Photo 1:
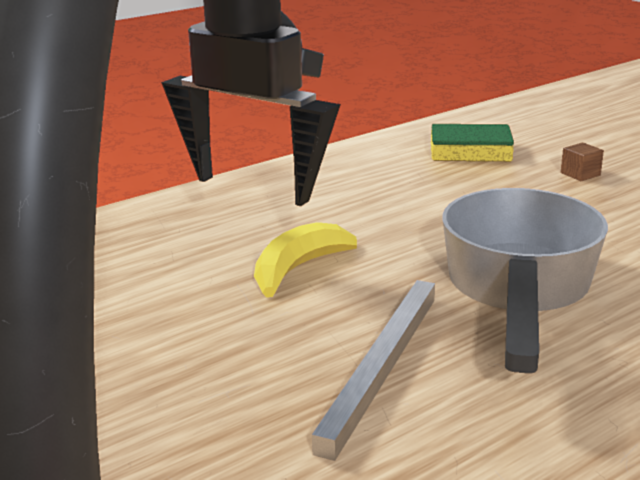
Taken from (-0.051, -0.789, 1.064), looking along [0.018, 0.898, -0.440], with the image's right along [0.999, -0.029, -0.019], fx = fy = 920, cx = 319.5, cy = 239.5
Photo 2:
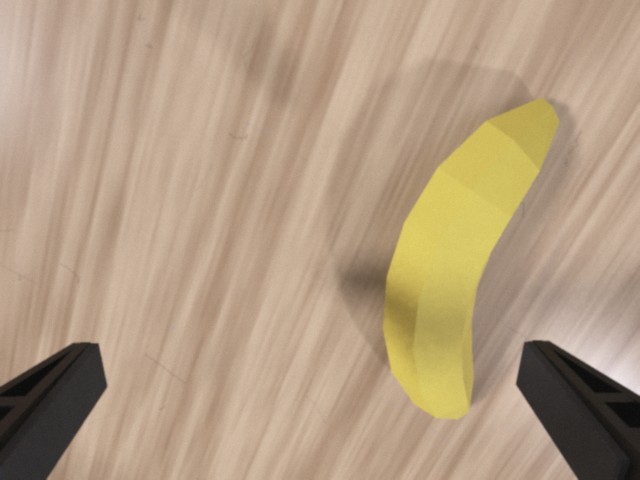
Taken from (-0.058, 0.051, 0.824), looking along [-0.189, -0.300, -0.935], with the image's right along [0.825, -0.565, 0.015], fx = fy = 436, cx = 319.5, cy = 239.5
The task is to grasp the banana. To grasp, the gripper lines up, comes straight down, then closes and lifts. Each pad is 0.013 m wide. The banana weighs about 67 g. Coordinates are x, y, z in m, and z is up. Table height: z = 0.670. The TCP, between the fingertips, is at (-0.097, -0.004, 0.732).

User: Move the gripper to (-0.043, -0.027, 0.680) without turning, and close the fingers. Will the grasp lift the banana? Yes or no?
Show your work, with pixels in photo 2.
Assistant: Open fingertips: (327, 242) and (618, 241)
Their height above the table: 0.010 m
Way in: clear.
The fingers overlap it by 0.019 m from their tips.
Width at the pads: 0.040 m
Once gripped, the pads press on it about 10° from head-on.
Weight: about 67 g
Center of mass: (448, 282), 0.016 m horizontally from the middle of where it's gripped
The pads can hold that.
Answer: Yes

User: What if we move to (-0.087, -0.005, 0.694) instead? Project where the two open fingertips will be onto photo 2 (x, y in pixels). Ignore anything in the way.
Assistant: (179, 278) and (494, 277)

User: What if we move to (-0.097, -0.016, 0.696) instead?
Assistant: (178, 321) and (486, 320)
